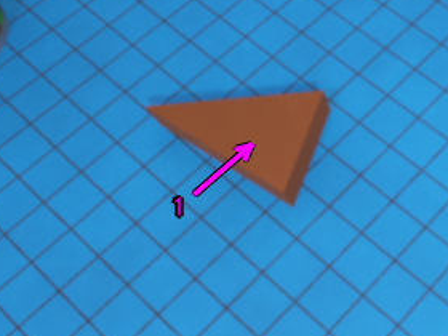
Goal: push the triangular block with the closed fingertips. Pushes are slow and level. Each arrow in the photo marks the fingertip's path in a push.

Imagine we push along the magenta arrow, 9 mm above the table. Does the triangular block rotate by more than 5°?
No.
